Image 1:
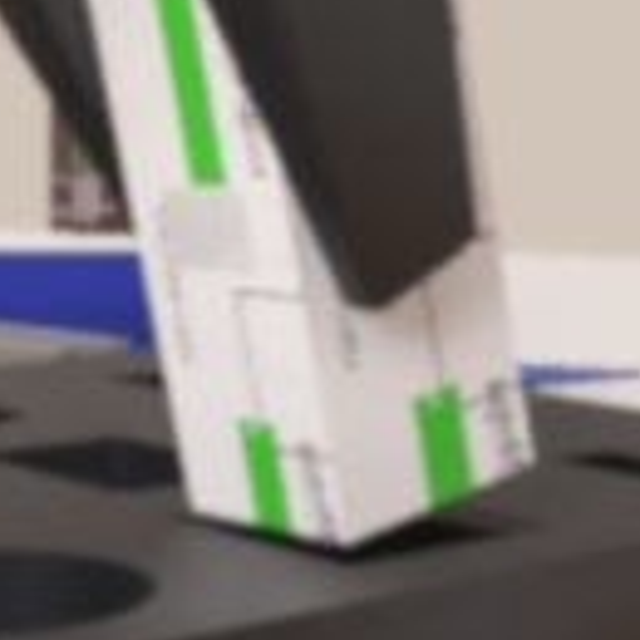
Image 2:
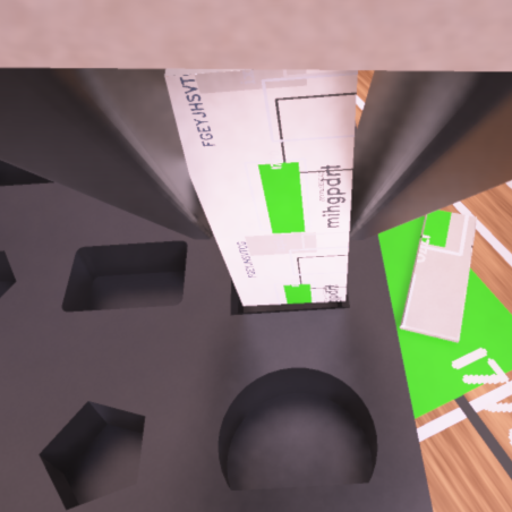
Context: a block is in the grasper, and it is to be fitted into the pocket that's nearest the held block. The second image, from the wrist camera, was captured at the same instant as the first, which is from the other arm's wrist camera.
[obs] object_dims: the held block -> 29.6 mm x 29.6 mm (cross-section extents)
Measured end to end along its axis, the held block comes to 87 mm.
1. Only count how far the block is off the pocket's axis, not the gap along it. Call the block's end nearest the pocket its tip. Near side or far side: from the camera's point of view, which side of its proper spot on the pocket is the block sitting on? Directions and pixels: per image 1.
Near side
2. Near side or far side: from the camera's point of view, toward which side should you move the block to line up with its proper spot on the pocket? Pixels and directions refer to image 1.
Far side
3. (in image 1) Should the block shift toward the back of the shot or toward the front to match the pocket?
Toward the back
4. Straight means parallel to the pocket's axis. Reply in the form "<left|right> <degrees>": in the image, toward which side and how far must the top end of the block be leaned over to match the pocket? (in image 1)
right 10.3
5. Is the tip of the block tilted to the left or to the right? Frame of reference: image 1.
The tip is tilted to the right.
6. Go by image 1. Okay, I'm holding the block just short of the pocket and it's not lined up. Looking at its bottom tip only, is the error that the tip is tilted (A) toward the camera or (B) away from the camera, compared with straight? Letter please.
B
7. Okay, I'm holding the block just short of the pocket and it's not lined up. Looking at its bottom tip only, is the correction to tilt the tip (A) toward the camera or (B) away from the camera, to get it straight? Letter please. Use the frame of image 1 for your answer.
A
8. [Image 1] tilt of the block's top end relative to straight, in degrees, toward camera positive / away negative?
+5.9°
